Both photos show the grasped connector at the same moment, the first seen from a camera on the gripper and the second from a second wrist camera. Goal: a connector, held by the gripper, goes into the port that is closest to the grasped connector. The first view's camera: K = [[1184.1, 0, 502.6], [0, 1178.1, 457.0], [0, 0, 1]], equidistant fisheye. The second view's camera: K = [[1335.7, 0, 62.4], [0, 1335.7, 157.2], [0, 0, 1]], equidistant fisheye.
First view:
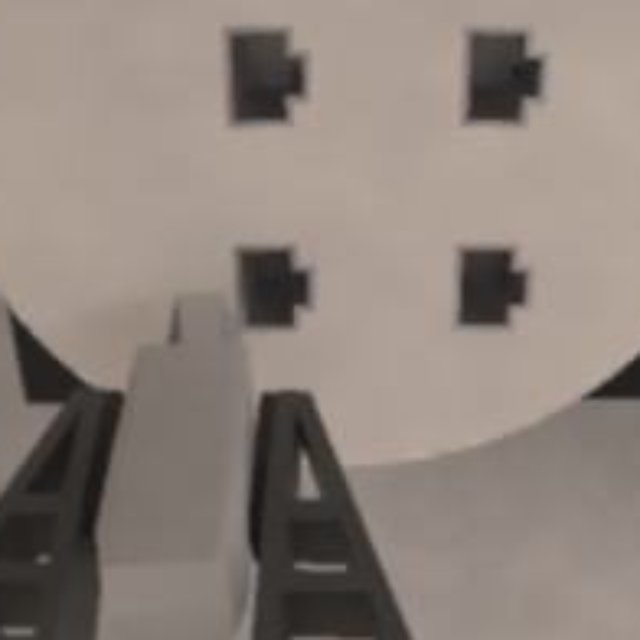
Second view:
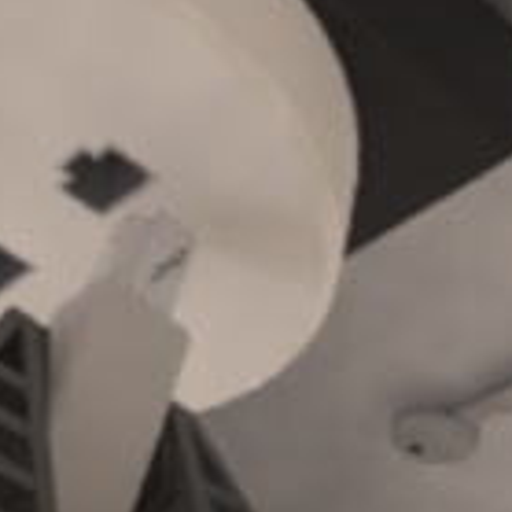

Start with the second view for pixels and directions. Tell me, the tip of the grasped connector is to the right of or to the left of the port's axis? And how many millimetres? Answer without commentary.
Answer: Right, 8.7 mm
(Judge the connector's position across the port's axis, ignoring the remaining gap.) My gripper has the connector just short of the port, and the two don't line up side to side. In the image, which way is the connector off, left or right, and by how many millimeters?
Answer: Right, 8.7 mm
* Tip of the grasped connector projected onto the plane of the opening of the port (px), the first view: [210, 307]
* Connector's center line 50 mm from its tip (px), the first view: [173, 569]
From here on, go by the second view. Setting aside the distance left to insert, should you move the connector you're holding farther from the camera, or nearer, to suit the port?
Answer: Nearer
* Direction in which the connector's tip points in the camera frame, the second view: [0.32, -0.68, 0.66]
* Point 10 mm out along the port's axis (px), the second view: [86, 236]
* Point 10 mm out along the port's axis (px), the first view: [261, 324]
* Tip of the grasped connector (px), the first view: [205, 329]
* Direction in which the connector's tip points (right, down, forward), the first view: [-0.14, -0.58, 0.80]
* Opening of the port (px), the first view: [267, 289]
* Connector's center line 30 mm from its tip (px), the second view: [86, 417]
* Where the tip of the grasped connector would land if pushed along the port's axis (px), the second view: [165, 206]
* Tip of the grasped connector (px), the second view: [155, 239]
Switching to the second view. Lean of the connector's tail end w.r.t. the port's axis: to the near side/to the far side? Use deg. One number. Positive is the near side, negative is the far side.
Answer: 1
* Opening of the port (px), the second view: [105, 182]
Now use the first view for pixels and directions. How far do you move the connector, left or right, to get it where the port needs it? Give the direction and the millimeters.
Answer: 7.4 mm right
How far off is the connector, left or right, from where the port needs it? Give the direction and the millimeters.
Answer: 7.4 mm left
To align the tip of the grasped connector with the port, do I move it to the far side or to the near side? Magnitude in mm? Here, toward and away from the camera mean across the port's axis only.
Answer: Near side, 4.8 mm
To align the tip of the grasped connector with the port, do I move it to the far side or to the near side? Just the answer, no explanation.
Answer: Near side
